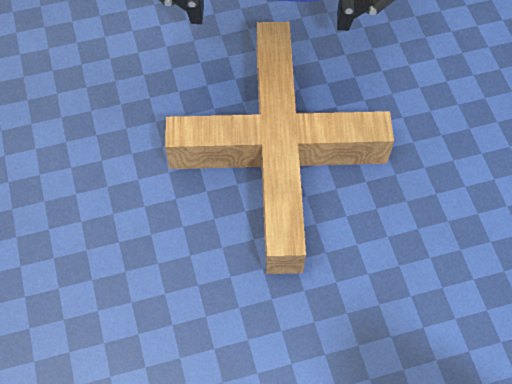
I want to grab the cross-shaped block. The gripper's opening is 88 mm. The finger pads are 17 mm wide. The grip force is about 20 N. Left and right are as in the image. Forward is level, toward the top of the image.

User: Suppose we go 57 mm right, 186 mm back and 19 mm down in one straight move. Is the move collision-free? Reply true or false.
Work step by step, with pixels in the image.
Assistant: Path of the gripper's tip: (270, 17) to (373, 296)
Height above the table: 32 mm to 13 mm
After 63 mm, a finger hits the cross-shaped block at (383, 111).
Answer: false
